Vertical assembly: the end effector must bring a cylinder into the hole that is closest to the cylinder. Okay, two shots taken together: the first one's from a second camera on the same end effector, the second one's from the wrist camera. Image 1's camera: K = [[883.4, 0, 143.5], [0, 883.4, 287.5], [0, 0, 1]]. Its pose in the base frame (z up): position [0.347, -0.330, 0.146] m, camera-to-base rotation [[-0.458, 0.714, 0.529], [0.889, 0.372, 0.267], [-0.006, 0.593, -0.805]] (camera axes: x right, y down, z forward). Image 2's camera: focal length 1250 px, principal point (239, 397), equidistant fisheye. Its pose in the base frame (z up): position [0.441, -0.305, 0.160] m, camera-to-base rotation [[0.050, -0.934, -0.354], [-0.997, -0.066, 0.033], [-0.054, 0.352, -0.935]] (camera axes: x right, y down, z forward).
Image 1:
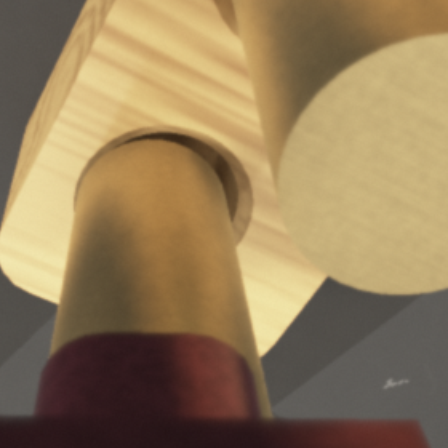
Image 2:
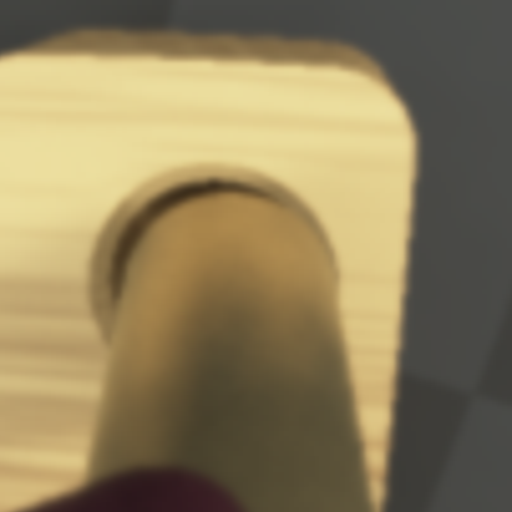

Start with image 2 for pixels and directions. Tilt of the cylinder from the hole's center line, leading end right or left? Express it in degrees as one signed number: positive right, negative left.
-5
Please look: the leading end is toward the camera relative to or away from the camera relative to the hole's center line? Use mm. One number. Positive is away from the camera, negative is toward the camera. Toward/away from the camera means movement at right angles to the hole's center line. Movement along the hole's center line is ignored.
-0.5
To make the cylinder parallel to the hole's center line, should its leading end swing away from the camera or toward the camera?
Away
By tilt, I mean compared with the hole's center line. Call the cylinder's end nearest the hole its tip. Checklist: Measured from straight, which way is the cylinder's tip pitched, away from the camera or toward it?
The tip is pitched 7° toward the camera.
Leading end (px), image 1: (151, 211)
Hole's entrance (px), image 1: (163, 207)
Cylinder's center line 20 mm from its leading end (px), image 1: (152, 276)
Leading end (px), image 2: (230, 293)
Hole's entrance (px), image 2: (212, 287)
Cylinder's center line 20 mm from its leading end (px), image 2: (228, 384)
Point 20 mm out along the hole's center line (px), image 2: (196, 347)
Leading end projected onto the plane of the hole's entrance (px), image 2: (231, 287)
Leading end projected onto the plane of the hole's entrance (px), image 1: (151, 202)
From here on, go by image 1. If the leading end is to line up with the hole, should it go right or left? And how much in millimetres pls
1.8 mm right
